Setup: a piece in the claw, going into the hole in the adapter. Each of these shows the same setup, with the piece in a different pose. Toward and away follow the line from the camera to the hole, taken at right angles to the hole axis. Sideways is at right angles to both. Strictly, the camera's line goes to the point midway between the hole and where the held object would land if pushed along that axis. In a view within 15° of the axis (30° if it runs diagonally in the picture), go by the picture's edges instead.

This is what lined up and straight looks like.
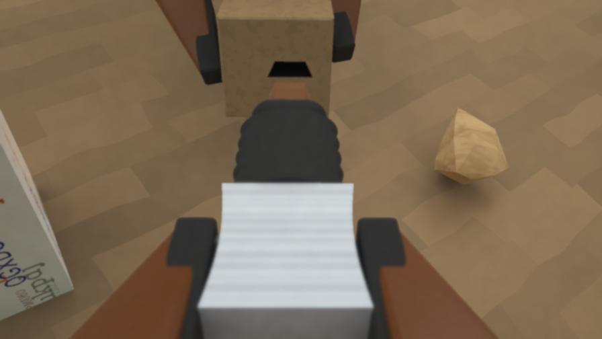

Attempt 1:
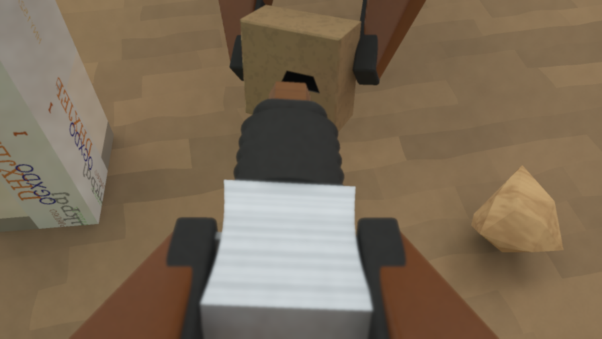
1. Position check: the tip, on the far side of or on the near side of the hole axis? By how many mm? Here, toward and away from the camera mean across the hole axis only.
5.2 mm to the near side
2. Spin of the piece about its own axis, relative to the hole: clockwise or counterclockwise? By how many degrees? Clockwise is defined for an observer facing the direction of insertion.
4° clockwise
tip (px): (290, 88)
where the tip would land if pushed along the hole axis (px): (310, 70)
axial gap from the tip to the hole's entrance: 12.7 mm

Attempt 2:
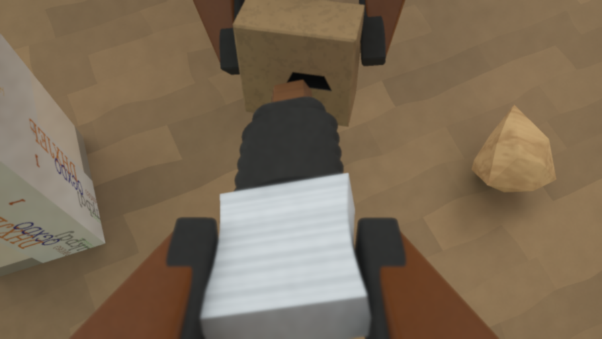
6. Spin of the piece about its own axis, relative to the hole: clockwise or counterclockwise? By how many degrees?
12° counterclockwise
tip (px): (290, 88)
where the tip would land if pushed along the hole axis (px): (293, 77)
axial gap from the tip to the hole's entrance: 4.3 mm

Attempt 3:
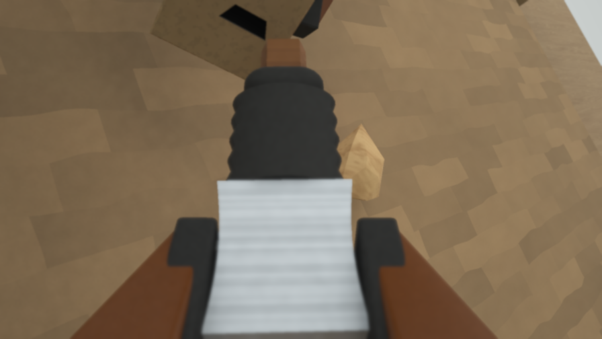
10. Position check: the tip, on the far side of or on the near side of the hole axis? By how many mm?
3.0 mm to the far side
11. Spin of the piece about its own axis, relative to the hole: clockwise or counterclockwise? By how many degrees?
31° counterclockwise
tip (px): (283, 44)
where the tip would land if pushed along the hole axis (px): (283, 35)
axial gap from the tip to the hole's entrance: 5.0 mm

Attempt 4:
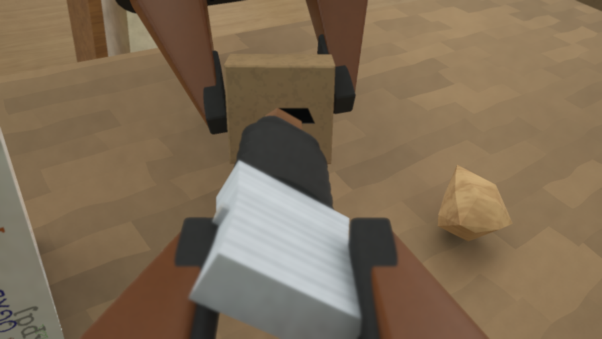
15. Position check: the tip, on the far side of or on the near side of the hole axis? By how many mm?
2.2 mm to the near side
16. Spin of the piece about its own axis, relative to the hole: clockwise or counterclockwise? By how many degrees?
31° clockwise
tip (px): (286, 119)
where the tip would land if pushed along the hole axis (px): (286, 108)
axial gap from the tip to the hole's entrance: 9.6 mm

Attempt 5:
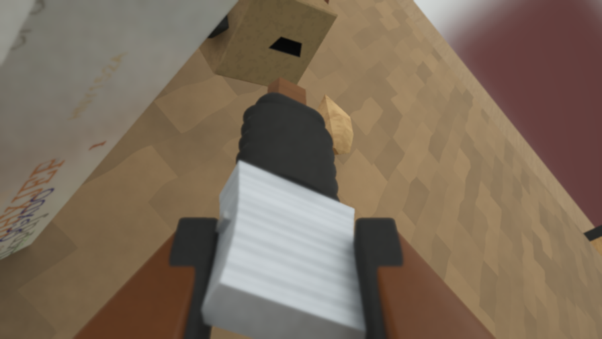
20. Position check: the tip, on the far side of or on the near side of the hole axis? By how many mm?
12.9 mm to the near side
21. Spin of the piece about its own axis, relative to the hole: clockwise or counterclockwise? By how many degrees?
1° counterclockwise
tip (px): (289, 88)
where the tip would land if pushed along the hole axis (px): (251, 34)
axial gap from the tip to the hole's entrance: 28.3 mm

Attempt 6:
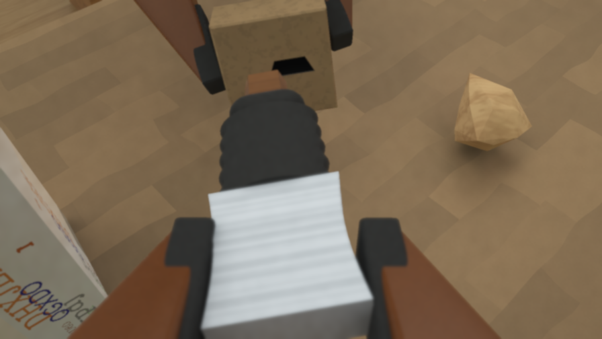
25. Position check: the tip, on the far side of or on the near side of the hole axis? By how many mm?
2.2 mm to the near side
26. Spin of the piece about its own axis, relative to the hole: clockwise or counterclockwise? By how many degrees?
1° clockwise
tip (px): (264, 78)
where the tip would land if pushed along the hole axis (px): (264, 60)
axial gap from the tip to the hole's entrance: 10.8 mm

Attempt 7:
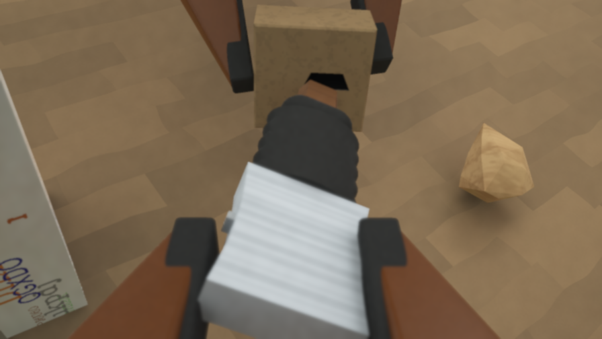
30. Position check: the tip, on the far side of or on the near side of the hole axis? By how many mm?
0.5 mm to the far side
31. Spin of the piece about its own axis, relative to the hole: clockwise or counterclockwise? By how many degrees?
18° clockwise
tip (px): (321, 90)
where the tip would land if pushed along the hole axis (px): (320, 83)
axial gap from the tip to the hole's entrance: 4.1 mm
